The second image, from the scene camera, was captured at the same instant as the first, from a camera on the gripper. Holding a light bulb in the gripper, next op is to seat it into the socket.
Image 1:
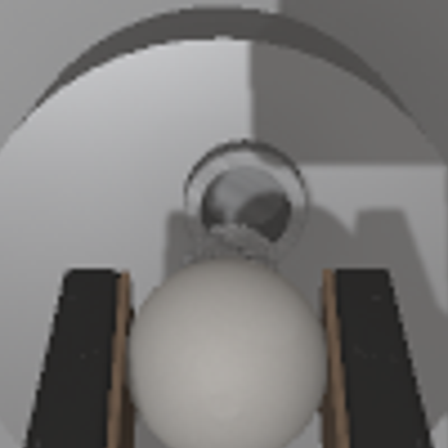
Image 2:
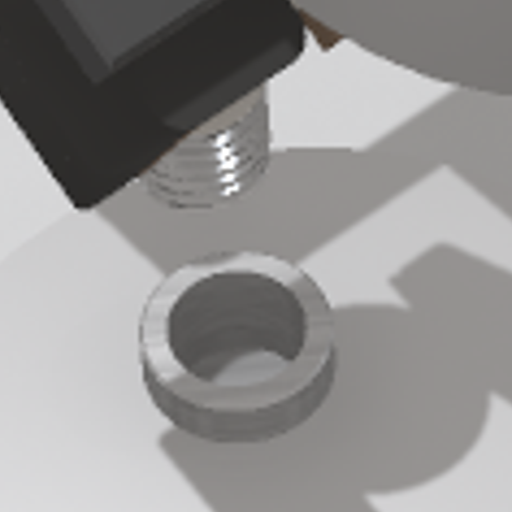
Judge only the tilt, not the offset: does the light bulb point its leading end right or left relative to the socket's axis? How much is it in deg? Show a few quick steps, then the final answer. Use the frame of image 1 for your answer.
Leading end at (231, 272)
30 mm back along its center line: (226, 365)
If it were straight, that would be at (233, 362)
The difference has a component of 7.1 px left
At about 9.08 px/mm, that's 7.1 / 9.08 = 0.8 mm
Its back end leans asin(0.8 / 30) = 2° that way, so its leading end points right
Answer: Right, 2°
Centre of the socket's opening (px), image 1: (245, 210)
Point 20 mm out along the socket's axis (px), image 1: (247, 249)
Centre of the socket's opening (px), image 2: (236, 328)
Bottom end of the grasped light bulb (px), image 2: (201, 159)
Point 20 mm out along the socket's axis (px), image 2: (227, 213)
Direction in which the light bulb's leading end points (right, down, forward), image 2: [-0.01, 0.52, 0.85]
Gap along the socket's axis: 30.7 mm
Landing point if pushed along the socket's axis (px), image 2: (216, 338)
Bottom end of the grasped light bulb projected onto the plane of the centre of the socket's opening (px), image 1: (230, 208)
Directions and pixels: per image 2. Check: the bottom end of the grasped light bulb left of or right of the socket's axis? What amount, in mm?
Left, 2.2 mm
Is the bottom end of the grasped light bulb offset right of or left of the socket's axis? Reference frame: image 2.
Left
